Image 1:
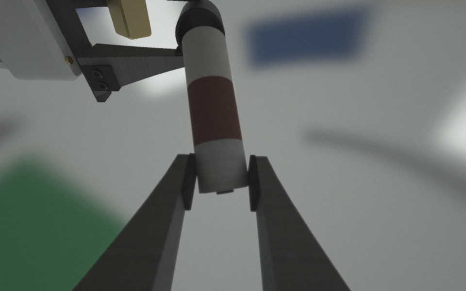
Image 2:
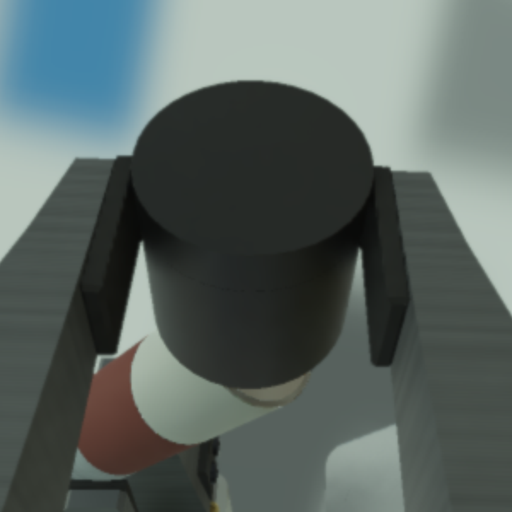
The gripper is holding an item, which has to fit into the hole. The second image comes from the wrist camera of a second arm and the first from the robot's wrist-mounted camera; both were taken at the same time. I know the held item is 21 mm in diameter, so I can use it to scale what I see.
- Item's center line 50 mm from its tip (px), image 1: (218, 143)
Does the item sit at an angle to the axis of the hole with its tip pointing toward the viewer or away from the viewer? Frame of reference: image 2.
Toward
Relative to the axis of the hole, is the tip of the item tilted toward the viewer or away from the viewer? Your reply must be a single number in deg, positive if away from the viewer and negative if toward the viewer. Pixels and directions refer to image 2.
-7
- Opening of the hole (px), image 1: (200, 37)
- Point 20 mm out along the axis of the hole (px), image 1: (200, 51)
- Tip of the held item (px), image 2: (260, 337)
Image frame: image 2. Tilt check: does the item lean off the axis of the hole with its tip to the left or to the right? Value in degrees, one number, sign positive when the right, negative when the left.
+33
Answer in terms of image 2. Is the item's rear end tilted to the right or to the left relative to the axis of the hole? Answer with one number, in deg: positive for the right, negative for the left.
-33
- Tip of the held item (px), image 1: (204, 43)
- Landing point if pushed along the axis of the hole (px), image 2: (262, 287)
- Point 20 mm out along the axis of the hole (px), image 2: (249, 367)
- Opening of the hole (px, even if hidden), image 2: (250, 298)
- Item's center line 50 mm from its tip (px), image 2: (123, 417)
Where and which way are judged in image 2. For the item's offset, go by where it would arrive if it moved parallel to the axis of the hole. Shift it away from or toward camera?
Toward
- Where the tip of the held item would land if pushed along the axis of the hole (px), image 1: (204, 34)
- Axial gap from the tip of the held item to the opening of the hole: 13.8 mm
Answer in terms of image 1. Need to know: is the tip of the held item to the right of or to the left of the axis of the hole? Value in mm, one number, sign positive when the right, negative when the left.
+1.8
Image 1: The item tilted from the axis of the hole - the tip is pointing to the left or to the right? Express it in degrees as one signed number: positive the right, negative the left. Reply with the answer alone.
-8
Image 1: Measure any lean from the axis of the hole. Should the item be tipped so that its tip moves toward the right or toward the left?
Its tip should move toward the right.
